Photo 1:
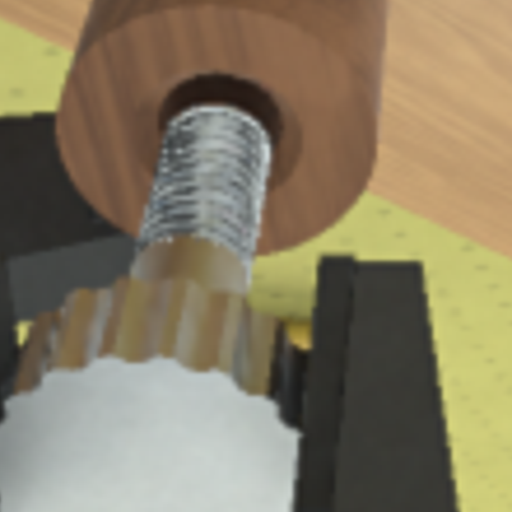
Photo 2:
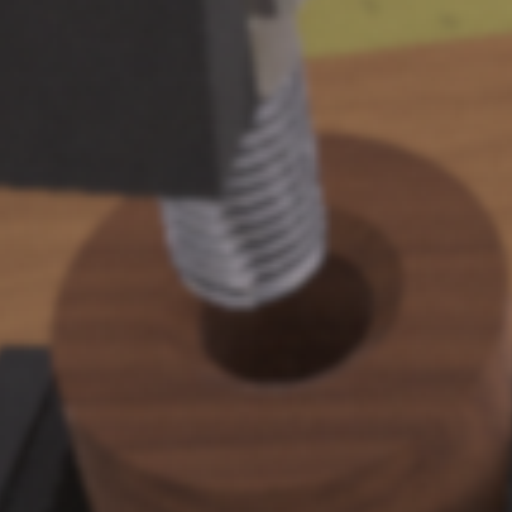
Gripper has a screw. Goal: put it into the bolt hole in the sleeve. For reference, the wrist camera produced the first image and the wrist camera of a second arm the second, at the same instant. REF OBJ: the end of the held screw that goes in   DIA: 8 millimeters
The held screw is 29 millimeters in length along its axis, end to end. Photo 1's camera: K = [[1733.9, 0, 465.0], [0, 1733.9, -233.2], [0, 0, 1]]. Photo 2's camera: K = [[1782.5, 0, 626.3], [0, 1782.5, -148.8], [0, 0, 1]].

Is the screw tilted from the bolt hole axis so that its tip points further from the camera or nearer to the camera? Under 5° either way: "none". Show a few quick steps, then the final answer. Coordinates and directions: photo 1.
If it were straight, the screw would be seen about 40° from end-on
It's seen about 40° from end-on
Its tail end leans 40 - 40 = 0°
So: none
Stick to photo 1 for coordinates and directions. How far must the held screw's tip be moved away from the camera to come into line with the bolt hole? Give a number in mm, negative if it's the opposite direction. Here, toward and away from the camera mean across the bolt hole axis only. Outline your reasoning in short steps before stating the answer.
Photo 1: tip at [217, 145], bolt hole at [217, 137]
Photo 2: tip at [250, 249], bolt hole at [283, 292]
Let g be the gap along the axis, d the offset away from photo 1's camera, and s the offset to the right in photo 1
s ≈ 0.1 mm
In photo 1 it looks 0.5 mm out along the axis: 0.65 g + 0.76 d = 0.5
In photo 2 it looks 2.5 mm out along the axis: 0.66 g - 0.4 d + 0.63 s = 2.5
Solving: g = 2.7 mm, d = -1.6 mm
So: 1.6
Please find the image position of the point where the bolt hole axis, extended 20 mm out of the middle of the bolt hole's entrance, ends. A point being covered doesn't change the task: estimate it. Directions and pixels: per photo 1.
[177, 340]
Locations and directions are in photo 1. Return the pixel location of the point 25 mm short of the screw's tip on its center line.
[160, 418]
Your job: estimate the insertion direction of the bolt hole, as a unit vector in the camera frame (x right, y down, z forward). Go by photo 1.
[0.00, -0.46, 0.89]
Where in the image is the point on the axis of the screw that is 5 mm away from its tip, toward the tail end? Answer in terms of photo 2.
[239, 182]
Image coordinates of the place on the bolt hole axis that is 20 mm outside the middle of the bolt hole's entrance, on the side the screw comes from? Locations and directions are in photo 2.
[238, 4]
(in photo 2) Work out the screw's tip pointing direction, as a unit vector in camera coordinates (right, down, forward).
[-0.01, 0.81, 0.59]
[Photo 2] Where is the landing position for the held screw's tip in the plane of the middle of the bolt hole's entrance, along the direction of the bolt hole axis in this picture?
[256, 284]
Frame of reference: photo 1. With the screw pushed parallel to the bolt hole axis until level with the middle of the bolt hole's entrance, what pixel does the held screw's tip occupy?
[222, 121]
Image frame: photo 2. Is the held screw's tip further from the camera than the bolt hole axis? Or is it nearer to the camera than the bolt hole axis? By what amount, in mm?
Further, 1.0 mm
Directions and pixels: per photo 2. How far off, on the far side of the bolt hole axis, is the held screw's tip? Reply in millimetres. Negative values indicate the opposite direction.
1.0
